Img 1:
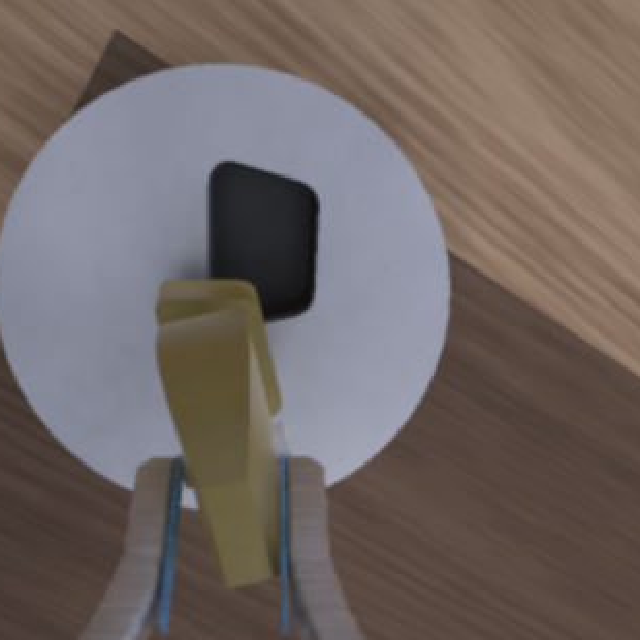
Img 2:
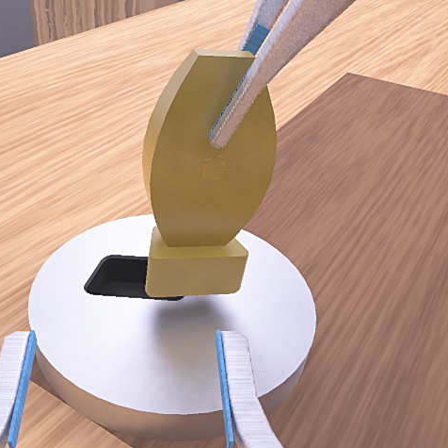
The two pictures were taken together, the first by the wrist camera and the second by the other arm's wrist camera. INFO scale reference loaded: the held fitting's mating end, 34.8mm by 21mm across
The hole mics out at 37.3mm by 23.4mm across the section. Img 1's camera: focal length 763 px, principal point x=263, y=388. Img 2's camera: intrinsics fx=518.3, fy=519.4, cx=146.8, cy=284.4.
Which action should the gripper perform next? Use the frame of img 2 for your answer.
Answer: Swing the held fitting's tail end 3° to the left and 4° toward the viewer, pivoting on its leading end. Turn it 14° clockwise, as seen from its tail end. Shift the held fitting 19.5 mm to the left and 9.8 mm away from the viewer. Then guide it straight in.
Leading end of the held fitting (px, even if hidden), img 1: x=220, y=342
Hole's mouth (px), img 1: x=262, y=250
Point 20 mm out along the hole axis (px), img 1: x=263, y=266
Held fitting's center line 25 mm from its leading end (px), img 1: x=224, y=384
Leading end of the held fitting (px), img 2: x=187, y=278
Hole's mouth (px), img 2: x=136, y=276
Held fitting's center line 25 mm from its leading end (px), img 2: x=197, y=219
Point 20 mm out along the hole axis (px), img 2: x=136, y=235
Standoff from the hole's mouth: 8.6 mm
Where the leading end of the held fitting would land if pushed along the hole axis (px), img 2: x=186, y=295
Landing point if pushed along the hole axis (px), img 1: x=222, y=332
